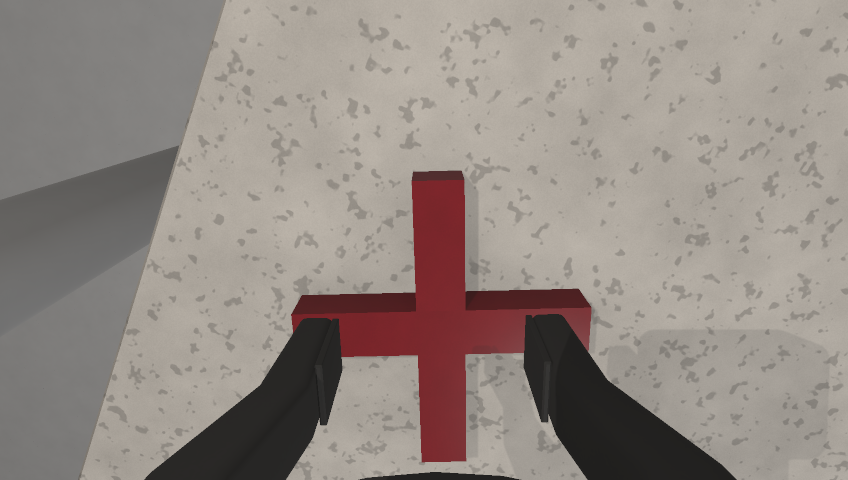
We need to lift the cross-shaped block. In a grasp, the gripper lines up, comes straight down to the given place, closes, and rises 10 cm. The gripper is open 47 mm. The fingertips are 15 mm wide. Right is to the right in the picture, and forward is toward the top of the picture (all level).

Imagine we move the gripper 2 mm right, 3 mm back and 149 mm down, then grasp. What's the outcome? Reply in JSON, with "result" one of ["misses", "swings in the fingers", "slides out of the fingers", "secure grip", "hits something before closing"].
{"result": "misses"}
